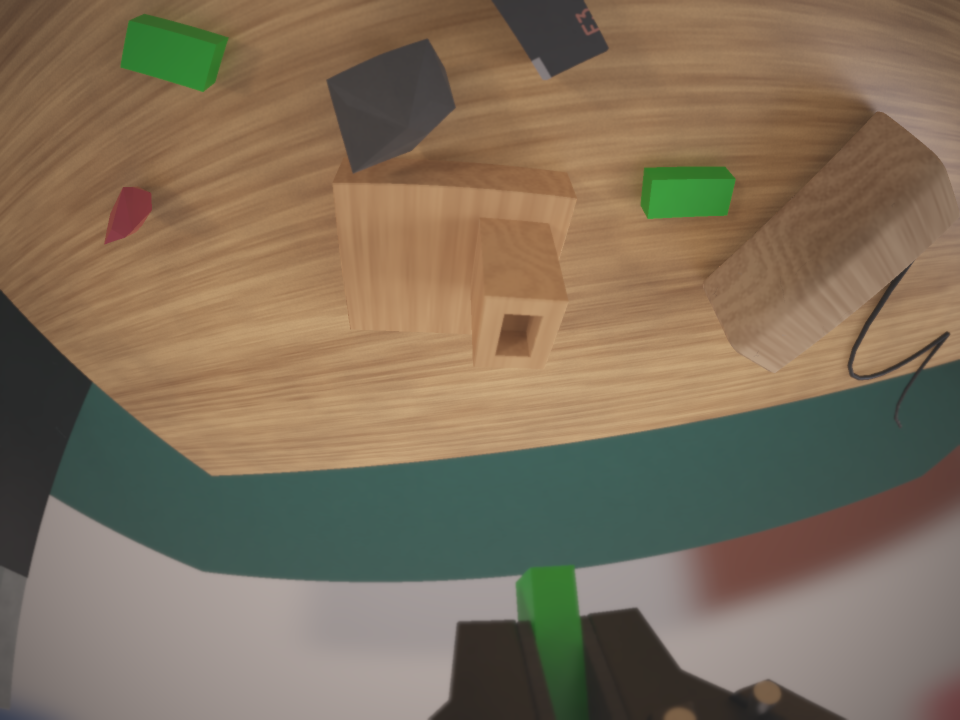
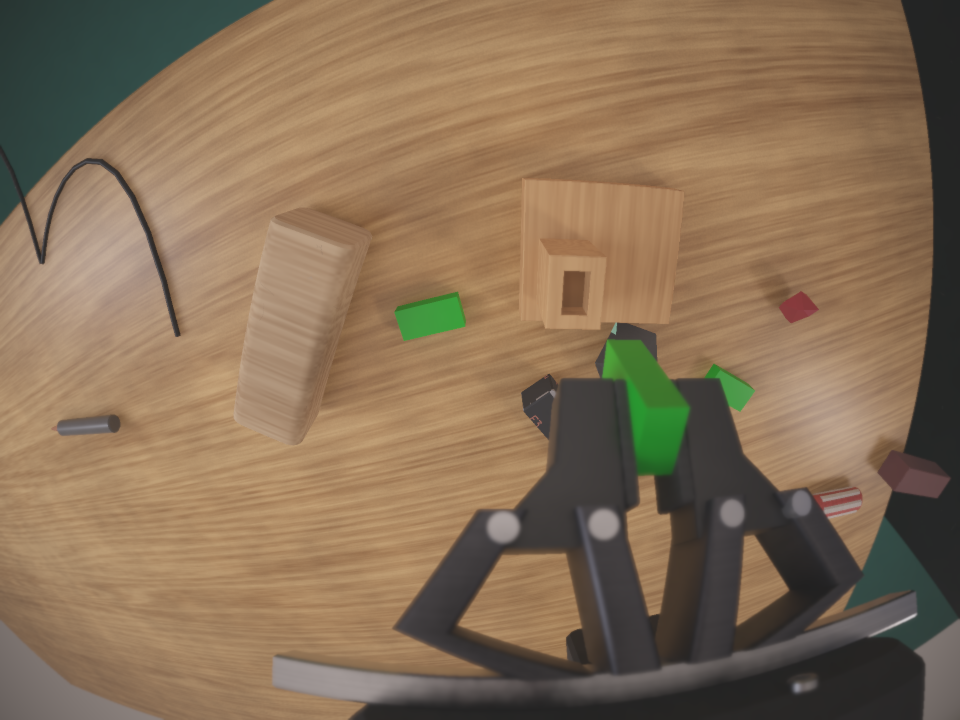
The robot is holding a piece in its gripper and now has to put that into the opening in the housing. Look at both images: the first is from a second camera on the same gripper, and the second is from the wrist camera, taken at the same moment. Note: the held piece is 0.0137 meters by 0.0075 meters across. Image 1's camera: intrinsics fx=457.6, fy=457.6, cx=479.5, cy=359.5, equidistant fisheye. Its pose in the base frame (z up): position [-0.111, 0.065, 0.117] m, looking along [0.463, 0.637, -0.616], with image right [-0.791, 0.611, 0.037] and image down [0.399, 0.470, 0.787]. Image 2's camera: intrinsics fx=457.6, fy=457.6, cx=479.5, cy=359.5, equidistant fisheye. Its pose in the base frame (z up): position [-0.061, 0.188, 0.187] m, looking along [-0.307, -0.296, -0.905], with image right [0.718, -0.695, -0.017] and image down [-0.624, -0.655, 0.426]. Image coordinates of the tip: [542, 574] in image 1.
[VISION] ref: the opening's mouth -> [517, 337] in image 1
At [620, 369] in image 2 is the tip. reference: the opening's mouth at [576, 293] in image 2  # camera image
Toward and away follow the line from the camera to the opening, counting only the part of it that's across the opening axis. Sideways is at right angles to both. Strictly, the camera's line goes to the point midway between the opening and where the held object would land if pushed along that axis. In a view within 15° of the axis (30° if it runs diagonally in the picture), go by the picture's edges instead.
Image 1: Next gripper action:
It's lined up and straight, so push it straight in.
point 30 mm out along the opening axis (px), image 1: [530, 450]
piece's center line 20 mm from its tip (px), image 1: [551, 683]
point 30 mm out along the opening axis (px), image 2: [596, 326]
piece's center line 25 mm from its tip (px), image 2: [655, 434]
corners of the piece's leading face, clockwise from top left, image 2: [607, 339], [640, 340], [631, 396], [599, 396]
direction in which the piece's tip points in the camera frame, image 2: [0.02, -0.43, 0.90]
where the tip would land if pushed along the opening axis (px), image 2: [575, 293]
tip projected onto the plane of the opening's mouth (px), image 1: [518, 337]
